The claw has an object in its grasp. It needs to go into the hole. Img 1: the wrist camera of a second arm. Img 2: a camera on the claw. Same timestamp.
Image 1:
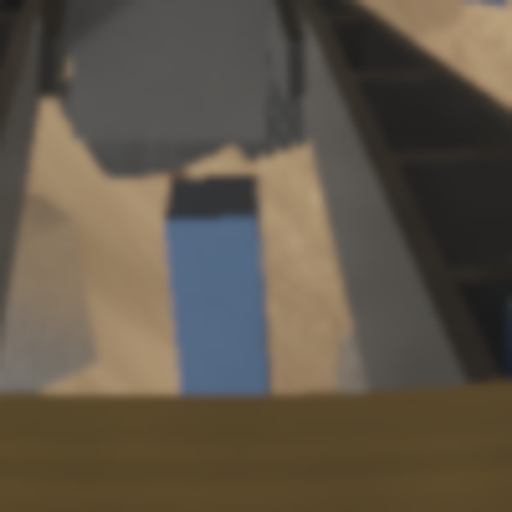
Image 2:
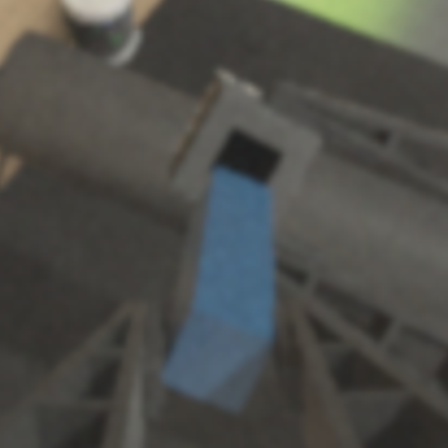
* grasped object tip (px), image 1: (211, 196)
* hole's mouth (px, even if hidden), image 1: (167, 101)
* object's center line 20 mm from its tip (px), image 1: (221, 310)
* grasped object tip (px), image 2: (231, 204)
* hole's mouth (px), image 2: (244, 165)
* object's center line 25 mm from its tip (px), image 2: (227, 243)
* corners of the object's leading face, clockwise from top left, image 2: (215, 165), (271, 189), (246, 242), (190, 219)
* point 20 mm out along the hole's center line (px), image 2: (248, 183)
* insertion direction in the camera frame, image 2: [0.01, -0.03, 1.00]
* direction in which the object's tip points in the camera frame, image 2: [0.06, -0.11, 0.99]
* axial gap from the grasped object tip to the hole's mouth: 1.53 cm
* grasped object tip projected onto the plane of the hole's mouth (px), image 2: (229, 189)
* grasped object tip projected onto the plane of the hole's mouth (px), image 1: (214, 100)
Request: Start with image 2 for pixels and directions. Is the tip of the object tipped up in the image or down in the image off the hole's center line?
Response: up
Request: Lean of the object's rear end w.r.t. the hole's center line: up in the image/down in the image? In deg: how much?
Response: down, 4.4°
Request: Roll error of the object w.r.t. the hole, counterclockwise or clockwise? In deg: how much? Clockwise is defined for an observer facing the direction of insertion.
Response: counterclockwise, 5.4°
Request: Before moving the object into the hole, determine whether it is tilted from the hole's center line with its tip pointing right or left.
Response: right
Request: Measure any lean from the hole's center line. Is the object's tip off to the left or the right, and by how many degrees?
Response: The right, 2.8°
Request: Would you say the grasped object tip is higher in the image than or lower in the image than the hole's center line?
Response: lower
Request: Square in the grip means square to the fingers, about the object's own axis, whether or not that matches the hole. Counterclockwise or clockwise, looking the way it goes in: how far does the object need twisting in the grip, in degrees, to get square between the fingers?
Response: counterclockwise, 24.5 degrees
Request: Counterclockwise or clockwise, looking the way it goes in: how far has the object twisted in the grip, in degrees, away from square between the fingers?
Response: clockwise, 24.5 degrees
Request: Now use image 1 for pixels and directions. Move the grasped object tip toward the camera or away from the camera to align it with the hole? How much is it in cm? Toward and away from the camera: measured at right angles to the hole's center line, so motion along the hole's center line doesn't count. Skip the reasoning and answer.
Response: toward, 0.05 cm
